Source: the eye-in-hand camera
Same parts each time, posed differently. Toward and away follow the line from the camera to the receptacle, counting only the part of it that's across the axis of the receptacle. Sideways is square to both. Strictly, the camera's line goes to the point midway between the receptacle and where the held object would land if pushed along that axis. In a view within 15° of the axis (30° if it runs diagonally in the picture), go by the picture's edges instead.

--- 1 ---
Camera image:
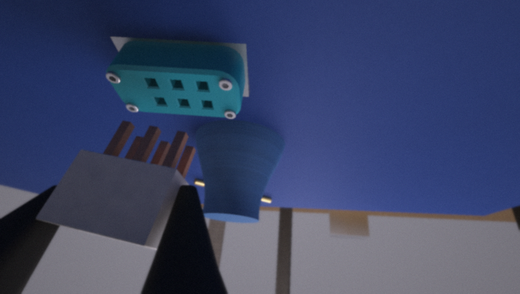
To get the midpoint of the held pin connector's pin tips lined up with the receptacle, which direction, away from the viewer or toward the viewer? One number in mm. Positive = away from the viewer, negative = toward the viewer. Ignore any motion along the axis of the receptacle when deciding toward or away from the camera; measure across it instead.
-2.5

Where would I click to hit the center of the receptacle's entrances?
x=179, y=94

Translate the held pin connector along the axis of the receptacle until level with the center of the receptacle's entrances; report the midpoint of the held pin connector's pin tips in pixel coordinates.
x=176, y=97

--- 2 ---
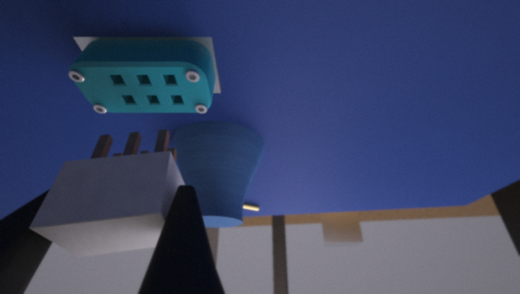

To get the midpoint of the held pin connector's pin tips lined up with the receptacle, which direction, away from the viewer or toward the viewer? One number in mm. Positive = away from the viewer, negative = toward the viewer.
-9.4

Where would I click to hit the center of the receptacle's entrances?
x=147, y=90

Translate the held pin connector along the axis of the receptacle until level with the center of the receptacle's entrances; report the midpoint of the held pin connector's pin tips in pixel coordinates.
x=155, y=107

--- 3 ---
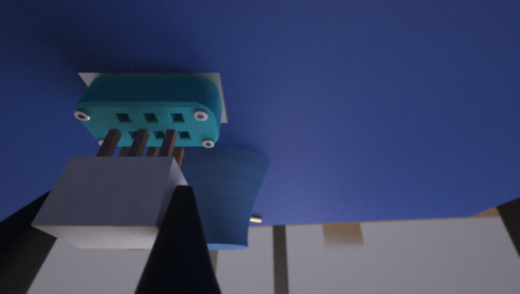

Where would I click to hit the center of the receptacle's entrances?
x=154, y=127

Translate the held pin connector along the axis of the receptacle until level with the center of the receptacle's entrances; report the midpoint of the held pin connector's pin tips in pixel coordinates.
x=154, y=127

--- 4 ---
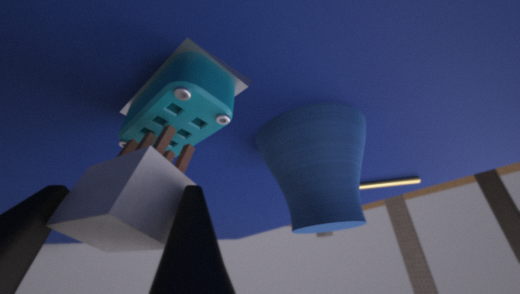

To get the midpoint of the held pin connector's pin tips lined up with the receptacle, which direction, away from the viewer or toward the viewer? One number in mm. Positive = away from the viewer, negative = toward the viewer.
-4.9

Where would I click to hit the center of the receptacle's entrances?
x=171, y=128

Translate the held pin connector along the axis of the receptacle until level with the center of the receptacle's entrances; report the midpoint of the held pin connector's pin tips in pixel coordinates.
x=164, y=132

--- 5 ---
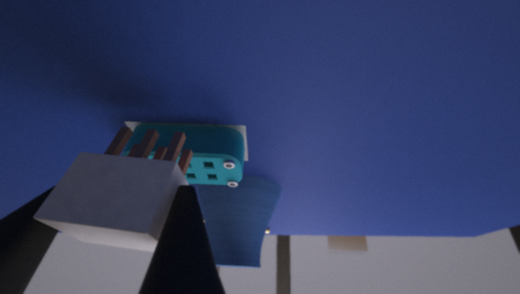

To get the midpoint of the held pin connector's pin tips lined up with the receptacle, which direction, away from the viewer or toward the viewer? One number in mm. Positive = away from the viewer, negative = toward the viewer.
21.8

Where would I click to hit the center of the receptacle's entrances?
x=187, y=170

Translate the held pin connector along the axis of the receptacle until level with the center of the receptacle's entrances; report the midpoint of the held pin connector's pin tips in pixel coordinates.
x=159, y=138

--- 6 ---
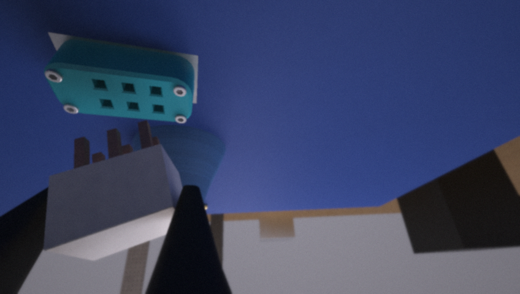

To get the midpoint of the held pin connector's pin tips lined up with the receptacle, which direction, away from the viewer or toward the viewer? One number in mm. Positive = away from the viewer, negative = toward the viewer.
-1.1

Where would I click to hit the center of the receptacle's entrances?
x=130, y=97

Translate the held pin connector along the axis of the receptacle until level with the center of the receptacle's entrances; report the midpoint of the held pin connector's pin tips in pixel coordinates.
x=133, y=100

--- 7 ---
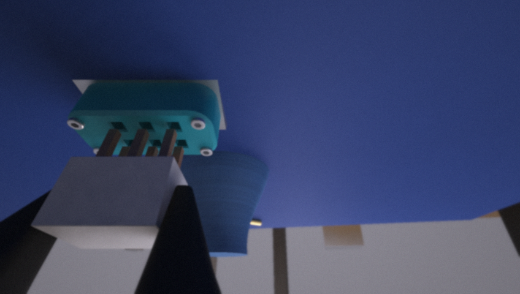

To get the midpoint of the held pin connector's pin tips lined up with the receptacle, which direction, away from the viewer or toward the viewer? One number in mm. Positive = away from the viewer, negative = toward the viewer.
0.0

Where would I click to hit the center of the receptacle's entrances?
x=150, y=135

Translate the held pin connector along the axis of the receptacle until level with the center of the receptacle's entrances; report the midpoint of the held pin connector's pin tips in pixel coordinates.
x=150, y=135

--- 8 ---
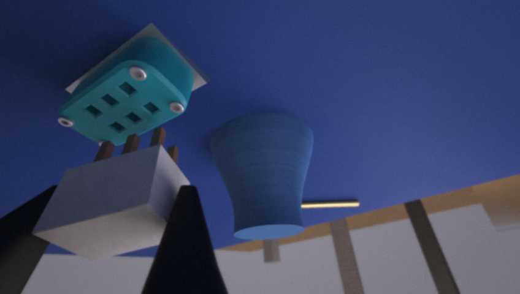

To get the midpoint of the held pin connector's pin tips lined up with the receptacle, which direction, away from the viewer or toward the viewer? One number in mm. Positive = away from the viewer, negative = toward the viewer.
-4.9

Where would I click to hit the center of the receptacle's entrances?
x=121, y=110

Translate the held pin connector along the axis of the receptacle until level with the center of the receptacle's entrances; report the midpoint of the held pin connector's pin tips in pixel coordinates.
x=149, y=128
